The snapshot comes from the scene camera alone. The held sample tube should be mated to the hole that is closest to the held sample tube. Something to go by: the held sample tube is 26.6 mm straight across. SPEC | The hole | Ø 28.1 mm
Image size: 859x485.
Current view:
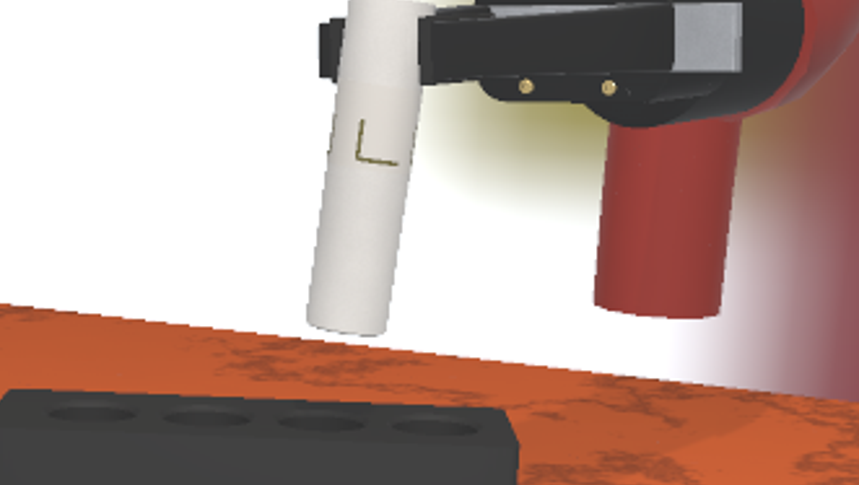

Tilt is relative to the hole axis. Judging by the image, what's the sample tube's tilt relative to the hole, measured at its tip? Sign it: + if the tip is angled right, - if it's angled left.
-6°
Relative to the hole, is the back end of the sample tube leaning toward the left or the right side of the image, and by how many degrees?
Toward the right side, 6 degrees
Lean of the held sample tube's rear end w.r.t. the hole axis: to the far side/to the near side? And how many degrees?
far side, 1°
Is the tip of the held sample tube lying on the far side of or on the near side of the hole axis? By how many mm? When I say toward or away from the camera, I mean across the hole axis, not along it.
Unclear from this view: probably between 3.0 mm to the near side and 13.0 mm to the far side. A closer look or another angle would help.
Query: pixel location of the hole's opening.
(321, 420)
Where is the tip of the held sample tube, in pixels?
(345, 328)
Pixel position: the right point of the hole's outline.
(365, 422)
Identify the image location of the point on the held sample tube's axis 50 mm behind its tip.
(367, 172)
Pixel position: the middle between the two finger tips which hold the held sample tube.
(379, 51)
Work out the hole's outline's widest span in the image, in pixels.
87 px
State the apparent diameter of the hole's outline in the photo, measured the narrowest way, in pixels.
19 px
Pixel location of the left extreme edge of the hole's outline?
(277, 418)
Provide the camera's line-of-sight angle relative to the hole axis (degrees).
77°
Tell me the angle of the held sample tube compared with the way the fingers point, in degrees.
83°
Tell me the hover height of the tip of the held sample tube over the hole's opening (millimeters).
28.3 mm
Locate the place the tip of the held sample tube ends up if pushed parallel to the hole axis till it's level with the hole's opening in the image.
(341, 415)
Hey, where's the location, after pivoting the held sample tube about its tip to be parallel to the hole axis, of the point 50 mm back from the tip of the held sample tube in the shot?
(352, 170)
